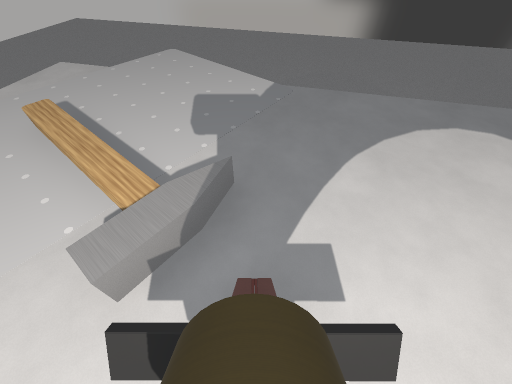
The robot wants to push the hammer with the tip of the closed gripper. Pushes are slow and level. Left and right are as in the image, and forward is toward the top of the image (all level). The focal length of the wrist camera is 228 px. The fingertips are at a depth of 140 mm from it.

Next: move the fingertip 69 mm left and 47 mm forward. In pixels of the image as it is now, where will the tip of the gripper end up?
[163, 222]

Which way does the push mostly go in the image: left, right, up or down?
left

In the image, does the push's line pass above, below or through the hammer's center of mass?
Through it

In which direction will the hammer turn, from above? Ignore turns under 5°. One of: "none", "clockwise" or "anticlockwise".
none
